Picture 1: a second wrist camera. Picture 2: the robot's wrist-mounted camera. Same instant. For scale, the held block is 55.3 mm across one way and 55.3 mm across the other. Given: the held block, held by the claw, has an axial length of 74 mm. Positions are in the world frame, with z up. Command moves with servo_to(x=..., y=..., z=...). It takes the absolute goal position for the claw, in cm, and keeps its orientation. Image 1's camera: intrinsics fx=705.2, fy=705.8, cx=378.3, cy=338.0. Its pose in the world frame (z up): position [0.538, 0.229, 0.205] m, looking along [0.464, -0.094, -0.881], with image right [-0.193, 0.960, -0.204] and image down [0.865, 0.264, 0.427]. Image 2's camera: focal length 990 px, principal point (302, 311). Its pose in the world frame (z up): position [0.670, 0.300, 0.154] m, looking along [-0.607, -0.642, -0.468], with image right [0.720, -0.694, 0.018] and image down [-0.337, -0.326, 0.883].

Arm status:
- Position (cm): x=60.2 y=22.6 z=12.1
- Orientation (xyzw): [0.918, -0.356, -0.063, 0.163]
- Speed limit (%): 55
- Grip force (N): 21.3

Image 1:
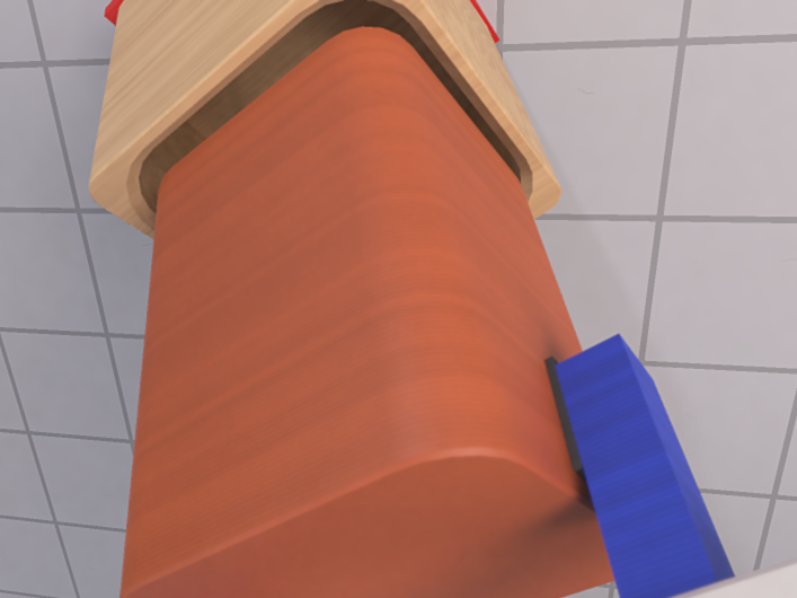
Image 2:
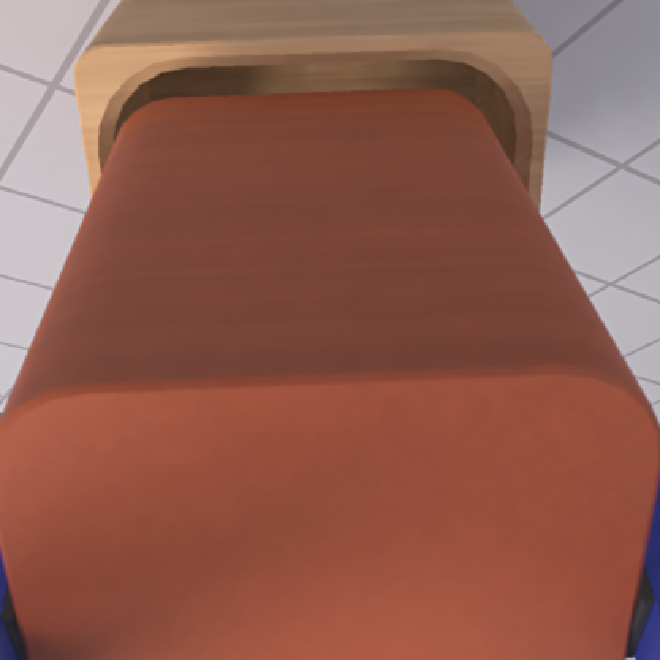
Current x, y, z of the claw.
x=60.2 y=22.6 z=12.1
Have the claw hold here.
servo_to(x=60.2, y=22.6, z=12.1)
